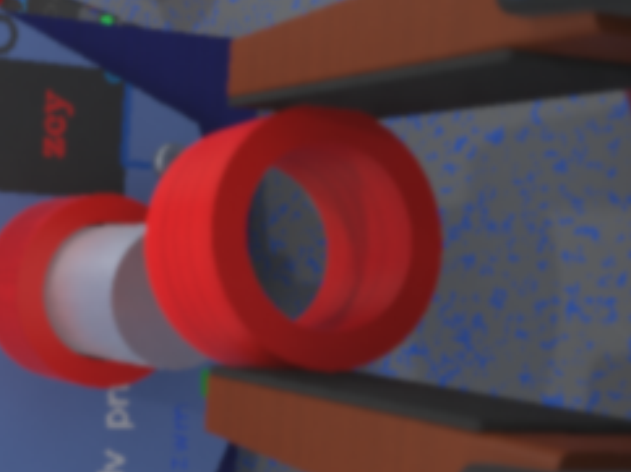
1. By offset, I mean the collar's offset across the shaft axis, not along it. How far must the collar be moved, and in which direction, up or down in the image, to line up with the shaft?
6.0 mm down
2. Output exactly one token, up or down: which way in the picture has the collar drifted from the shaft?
up
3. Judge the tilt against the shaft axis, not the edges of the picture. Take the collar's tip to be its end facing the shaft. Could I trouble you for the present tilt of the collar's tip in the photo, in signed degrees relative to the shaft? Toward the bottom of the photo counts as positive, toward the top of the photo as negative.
+5°
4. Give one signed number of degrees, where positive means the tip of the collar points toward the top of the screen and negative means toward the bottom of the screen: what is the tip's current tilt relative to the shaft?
-5
